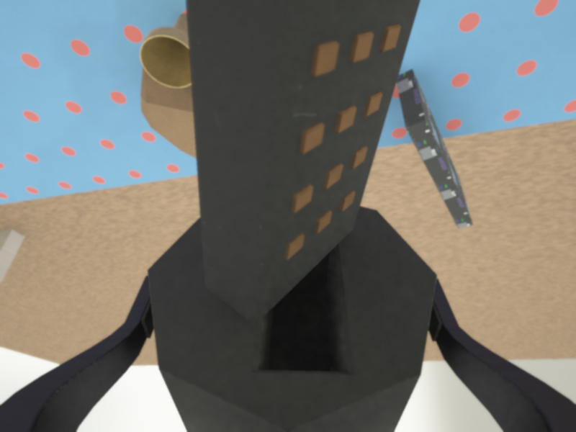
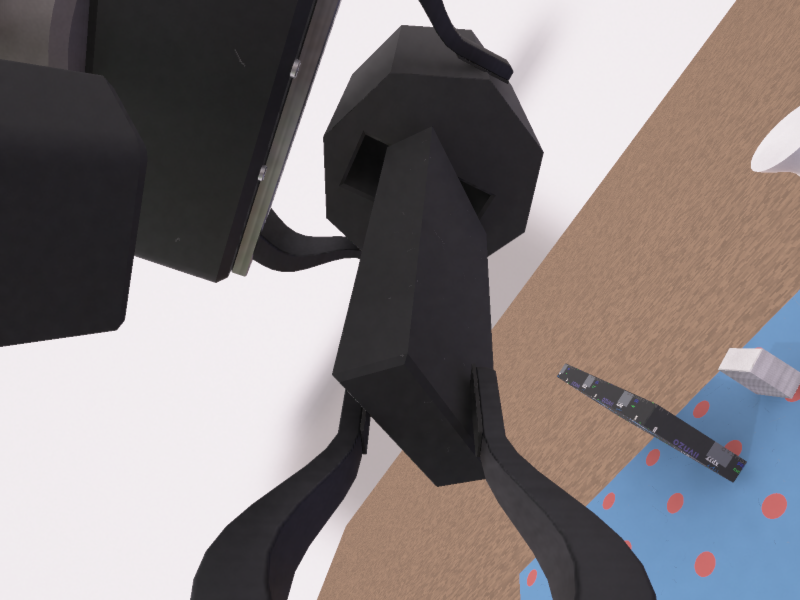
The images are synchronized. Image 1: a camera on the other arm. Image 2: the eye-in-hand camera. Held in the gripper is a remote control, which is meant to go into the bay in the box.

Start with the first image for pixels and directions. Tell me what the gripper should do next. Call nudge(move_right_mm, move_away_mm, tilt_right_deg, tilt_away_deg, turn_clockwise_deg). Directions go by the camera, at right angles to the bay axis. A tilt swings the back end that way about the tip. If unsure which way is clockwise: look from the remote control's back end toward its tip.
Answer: nudge(3.9, -6.2, -6, 0, -36)
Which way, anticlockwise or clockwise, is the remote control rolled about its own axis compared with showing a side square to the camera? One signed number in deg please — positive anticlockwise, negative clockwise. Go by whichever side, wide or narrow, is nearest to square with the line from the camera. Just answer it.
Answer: -32
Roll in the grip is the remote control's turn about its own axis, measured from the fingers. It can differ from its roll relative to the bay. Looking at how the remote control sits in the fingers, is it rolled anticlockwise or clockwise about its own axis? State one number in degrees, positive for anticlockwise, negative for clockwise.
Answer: 27
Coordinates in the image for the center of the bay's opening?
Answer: [302, 281]
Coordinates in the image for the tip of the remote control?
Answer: [287, 257]
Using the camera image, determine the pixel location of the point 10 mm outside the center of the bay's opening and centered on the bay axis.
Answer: [303, 252]
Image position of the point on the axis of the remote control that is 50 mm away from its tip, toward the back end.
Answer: [316, 54]
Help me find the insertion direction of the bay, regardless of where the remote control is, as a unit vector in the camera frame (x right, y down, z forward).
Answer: [0.00, 0.77, 0.63]
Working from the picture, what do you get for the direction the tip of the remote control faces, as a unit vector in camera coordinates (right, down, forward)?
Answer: [-0.10, 0.77, 0.64]
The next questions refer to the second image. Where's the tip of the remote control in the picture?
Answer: [439, 191]
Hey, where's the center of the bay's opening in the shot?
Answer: [417, 190]
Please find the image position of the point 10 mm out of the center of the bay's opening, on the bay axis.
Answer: [416, 204]
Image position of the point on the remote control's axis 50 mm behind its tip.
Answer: [432, 295]
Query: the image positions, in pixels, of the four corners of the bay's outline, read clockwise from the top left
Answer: [365, 135], [491, 196], [463, 239], [343, 184]
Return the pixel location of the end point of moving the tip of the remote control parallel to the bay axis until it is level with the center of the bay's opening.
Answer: [439, 188]
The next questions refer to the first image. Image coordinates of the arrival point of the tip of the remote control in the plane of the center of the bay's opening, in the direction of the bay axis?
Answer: [287, 262]
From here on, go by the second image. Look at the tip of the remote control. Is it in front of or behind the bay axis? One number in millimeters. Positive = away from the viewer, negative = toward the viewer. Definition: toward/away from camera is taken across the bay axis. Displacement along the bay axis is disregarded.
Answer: -0.6
